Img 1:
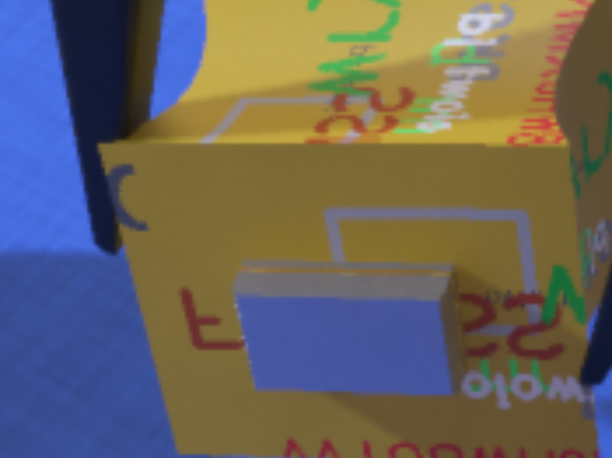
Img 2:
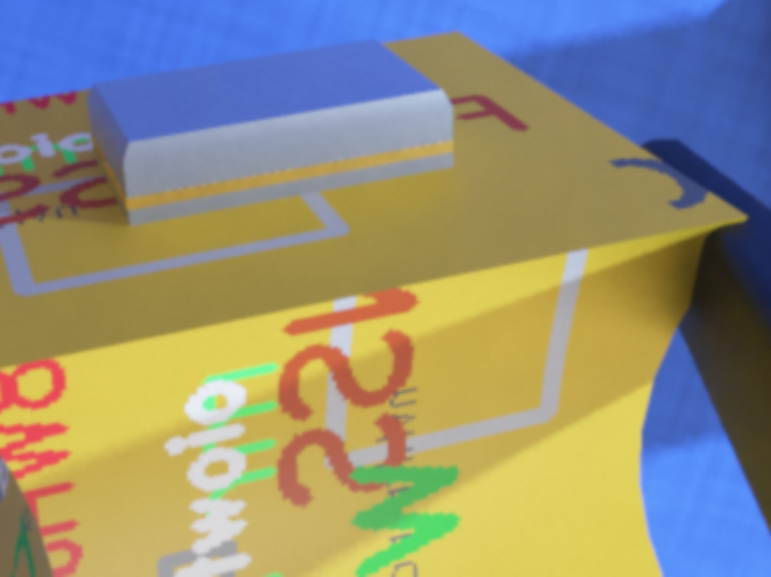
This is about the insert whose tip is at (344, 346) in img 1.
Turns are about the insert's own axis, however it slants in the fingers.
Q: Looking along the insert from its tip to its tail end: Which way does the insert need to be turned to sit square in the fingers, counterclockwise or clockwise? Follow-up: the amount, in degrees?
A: 17° clockwise

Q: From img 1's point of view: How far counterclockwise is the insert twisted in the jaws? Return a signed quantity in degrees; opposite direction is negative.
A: 17

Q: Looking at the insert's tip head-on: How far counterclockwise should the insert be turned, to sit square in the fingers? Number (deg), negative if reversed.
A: -17
